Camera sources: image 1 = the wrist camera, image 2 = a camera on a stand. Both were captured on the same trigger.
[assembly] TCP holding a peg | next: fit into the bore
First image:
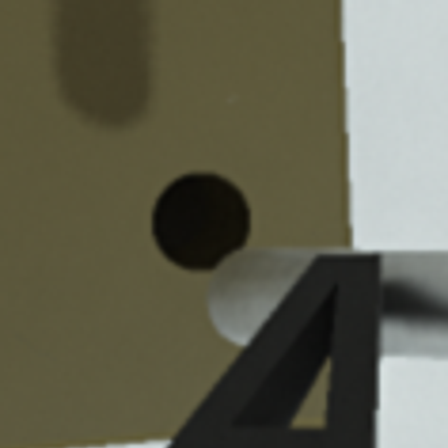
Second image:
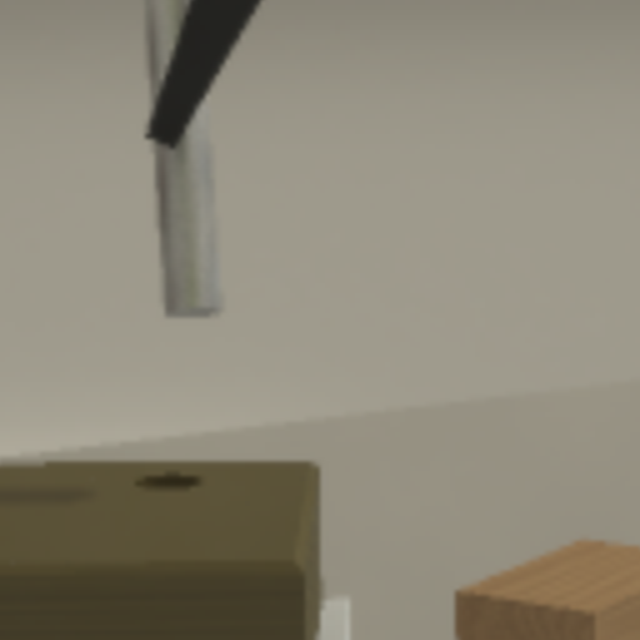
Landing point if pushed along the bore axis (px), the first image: (195, 267)
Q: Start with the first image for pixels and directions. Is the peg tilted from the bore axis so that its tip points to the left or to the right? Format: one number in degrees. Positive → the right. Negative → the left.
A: -18.4
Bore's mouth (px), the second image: (168, 482)
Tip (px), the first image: (249, 296)
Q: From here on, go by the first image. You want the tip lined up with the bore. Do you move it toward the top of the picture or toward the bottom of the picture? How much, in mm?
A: 4 mm up
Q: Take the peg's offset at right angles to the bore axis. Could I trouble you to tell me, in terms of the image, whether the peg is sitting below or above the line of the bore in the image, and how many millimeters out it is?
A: Below, 4 mm
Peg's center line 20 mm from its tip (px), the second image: (183, 163)
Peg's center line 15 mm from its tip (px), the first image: (354, 301)
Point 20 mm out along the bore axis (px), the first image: (248, 242)
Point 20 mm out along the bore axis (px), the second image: (164, 334)
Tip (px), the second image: (193, 313)
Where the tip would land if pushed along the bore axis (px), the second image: (198, 483)
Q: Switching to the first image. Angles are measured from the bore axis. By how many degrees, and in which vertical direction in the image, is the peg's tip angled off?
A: 4.3° down
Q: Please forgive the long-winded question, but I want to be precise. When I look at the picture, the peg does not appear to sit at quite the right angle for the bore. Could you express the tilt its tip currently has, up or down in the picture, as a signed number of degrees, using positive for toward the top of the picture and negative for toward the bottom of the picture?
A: -4.3°
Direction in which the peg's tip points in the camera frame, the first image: [-0.61, -0.01, 0.79]
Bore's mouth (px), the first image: (201, 222)
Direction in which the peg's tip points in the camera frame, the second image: [0.07, 1.00, -0.05]
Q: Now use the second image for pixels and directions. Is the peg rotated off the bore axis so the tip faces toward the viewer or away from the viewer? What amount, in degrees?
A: 18.8° toward
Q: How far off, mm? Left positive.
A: -4 mm
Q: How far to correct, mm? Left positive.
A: 4 mm
